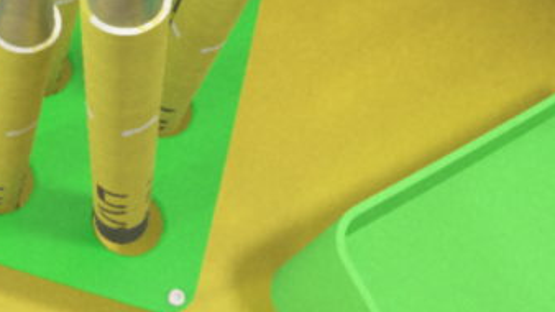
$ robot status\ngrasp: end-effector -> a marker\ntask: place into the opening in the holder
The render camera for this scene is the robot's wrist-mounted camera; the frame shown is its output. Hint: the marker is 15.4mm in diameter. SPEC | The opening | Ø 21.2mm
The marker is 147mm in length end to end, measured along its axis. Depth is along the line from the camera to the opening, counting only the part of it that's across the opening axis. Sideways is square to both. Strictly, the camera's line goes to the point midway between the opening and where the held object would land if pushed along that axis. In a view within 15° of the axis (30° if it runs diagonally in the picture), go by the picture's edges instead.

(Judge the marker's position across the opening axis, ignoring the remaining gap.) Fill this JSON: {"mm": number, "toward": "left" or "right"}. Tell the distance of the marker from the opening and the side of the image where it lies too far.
{"mm": 2.1, "toward": "left"}
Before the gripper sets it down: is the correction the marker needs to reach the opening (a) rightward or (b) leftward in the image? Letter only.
a
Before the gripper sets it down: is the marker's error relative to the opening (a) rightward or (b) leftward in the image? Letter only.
b
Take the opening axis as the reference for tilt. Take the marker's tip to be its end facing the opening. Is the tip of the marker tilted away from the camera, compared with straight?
Yes
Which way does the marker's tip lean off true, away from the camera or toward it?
Away
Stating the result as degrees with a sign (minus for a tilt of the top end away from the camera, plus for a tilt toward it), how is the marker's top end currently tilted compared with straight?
+5.6°
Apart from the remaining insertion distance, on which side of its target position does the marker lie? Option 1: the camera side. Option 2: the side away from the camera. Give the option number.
1
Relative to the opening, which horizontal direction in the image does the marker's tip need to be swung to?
Left
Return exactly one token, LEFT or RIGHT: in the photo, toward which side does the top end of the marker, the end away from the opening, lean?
LEFT
